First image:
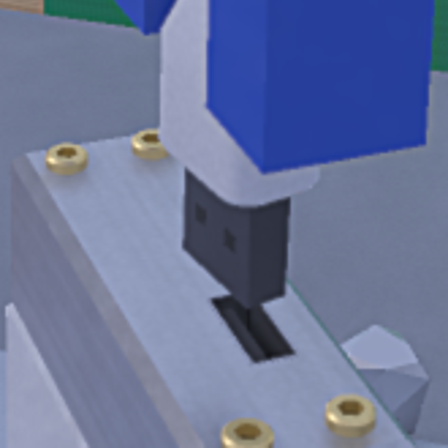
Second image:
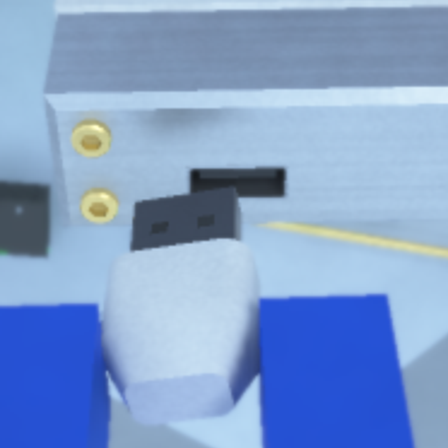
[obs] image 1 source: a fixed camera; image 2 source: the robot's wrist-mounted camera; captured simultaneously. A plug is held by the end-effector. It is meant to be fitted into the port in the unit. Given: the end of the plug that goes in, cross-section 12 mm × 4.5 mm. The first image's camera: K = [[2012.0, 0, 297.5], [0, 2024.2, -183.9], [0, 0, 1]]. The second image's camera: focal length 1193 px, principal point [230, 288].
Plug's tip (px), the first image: [233, 273]
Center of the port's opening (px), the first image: [252, 326]
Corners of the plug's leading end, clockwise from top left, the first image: [180, 250], [220, 237], [287, 297], [246, 311]
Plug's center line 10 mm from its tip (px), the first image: [236, 181]
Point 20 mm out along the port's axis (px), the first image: [258, 148]
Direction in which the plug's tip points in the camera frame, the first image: [-0.05, 0.94, 0.34]
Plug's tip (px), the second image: [188, 207]
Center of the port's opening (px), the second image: [237, 182]
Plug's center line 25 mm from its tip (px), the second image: [181, 363]
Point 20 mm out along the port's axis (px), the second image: [240, 291]
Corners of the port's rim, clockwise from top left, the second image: [188, 168], [286, 167], [285, 196], [189, 198]
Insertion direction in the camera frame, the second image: [-0.01, -0.68, 0.73]
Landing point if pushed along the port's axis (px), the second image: [189, 153]
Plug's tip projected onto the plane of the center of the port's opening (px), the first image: [229, 368]
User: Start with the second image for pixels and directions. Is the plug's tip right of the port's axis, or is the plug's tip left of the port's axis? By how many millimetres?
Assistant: Left, 6 mm
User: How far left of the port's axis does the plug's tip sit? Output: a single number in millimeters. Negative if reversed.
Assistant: 6
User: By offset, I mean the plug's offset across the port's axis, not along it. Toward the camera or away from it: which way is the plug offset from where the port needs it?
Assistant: Toward
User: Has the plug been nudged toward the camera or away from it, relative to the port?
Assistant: Toward it
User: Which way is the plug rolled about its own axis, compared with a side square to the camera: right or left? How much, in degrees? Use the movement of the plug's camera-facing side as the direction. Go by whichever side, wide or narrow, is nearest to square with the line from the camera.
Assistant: Left, 15°
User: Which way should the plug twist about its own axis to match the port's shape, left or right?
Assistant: Right
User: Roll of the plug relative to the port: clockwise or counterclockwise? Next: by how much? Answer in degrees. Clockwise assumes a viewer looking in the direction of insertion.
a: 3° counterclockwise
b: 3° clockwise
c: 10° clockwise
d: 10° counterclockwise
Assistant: d
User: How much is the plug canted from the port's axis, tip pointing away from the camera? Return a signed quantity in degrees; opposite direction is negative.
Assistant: 0
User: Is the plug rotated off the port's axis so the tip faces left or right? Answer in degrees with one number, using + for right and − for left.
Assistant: 1
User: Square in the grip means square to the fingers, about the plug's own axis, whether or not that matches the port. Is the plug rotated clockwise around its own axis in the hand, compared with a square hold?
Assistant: No
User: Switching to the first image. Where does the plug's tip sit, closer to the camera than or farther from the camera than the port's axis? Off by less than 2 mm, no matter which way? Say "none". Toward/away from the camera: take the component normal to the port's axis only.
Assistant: Closer
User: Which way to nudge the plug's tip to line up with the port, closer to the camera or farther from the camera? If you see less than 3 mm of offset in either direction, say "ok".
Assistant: Farther
